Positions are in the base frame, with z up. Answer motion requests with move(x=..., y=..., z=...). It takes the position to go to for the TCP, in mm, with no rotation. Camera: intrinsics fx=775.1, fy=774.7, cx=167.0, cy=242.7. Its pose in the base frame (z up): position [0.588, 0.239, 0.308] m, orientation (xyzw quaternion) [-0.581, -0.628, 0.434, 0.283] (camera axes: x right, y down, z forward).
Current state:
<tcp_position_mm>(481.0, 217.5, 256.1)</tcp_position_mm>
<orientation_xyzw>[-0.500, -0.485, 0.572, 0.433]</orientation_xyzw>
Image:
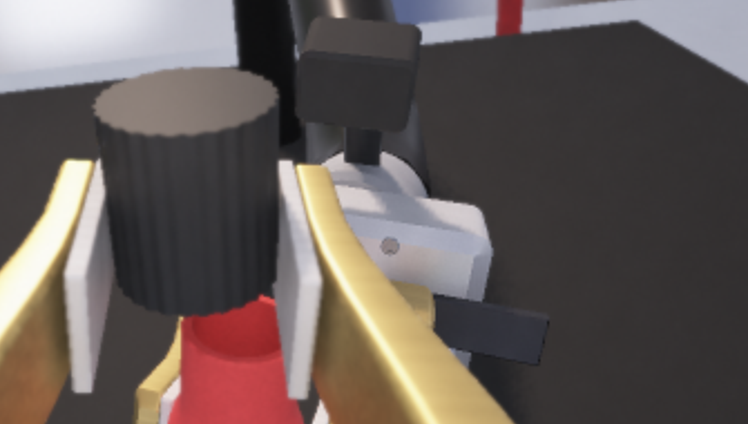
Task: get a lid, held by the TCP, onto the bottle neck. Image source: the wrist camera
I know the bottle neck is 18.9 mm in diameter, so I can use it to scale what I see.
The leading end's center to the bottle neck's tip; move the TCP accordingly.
move(x=482.1, y=223.4, z=246.2)
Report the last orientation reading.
[-0.500, -0.485, 0.572, 0.433]
